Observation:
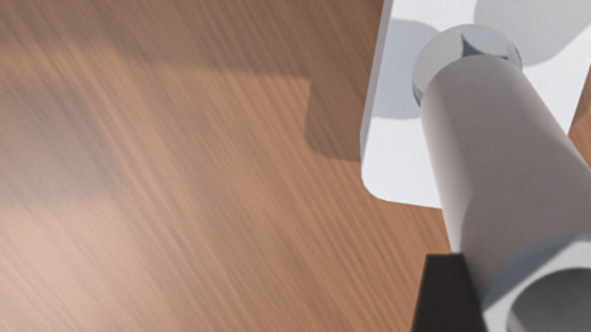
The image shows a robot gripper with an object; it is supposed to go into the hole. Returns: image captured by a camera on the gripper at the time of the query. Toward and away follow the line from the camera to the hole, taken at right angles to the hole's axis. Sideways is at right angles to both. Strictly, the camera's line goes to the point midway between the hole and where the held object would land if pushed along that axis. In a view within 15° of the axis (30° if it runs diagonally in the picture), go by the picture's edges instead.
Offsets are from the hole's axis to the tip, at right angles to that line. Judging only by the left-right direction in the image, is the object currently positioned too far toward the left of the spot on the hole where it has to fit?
Yes
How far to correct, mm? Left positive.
-1.1 mm
